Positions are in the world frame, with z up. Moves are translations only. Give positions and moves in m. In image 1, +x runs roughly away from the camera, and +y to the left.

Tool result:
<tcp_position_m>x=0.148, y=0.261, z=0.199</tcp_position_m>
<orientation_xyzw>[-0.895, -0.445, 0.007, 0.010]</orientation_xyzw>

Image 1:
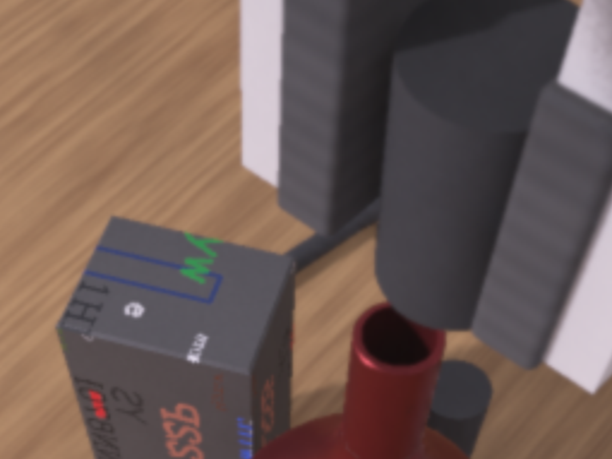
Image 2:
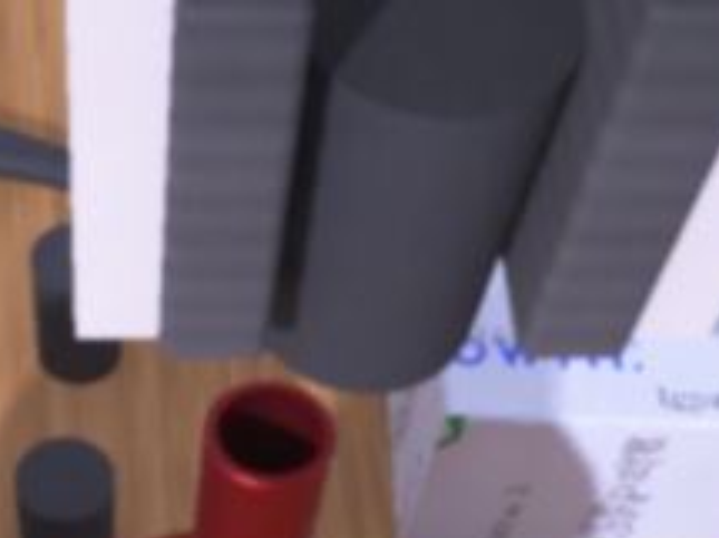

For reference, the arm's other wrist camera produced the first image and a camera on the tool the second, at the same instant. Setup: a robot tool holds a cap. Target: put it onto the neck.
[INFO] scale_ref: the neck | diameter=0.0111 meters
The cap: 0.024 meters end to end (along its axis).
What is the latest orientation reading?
[-0.895, -0.445, 0.007, 0.010]

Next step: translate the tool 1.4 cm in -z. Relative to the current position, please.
x=0.000, y=0.000, z=-0.014

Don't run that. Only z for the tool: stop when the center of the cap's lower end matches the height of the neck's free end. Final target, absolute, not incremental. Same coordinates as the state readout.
x=0.148, y=0.261, z=0.185
